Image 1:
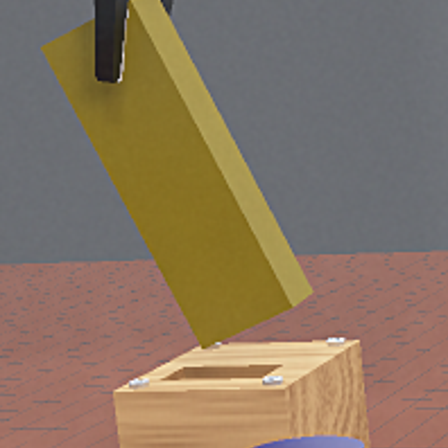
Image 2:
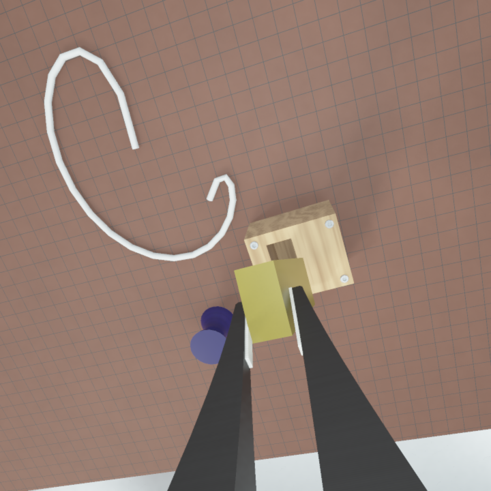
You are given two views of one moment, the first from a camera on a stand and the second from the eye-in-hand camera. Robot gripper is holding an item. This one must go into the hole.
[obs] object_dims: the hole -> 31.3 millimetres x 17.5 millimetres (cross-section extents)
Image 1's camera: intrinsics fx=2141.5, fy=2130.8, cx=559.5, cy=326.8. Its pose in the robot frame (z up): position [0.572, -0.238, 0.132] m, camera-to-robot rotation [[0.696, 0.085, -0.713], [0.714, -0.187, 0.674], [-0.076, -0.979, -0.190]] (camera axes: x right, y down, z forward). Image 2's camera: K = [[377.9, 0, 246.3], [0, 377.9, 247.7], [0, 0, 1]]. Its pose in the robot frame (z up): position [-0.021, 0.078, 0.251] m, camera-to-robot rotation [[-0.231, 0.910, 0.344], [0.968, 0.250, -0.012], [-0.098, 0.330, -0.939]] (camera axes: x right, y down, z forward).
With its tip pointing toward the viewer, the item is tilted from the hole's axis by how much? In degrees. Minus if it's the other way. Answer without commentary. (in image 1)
5
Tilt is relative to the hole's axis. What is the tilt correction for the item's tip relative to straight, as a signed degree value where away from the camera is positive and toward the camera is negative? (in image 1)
+5°
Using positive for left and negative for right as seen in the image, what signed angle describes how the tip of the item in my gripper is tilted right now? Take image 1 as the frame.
-22°
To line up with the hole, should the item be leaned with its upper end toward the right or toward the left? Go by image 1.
Its upper end should be leaned toward the right.
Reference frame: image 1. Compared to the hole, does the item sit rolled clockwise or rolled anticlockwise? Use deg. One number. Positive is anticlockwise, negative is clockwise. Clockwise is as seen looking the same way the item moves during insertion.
0
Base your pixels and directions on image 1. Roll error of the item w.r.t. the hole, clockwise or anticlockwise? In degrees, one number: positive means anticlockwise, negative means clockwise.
0
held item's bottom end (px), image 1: [258, 320]
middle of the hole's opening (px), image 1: [222, 372]
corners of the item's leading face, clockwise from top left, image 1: [202, 349], [225, 333], [313, 292], [293, 307]
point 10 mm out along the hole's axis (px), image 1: [218, 338]
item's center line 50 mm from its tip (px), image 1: [175, 164]
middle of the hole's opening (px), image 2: [285, 262]
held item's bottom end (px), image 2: [296, 283]
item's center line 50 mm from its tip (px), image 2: [282, 291]
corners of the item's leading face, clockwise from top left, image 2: [277, 264], [302, 257], [315, 304], [289, 309]
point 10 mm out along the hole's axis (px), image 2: [285, 268]
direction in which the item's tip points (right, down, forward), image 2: [0.27, 0.01, 0.96]
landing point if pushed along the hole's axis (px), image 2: [295, 275]
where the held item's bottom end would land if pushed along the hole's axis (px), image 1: [263, 368]
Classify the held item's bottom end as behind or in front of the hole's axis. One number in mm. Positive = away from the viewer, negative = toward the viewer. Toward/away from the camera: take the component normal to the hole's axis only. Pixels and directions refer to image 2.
9
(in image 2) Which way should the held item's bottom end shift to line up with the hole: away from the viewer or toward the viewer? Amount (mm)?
toward, 9 mm
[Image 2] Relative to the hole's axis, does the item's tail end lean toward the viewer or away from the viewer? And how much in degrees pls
toward, 20°
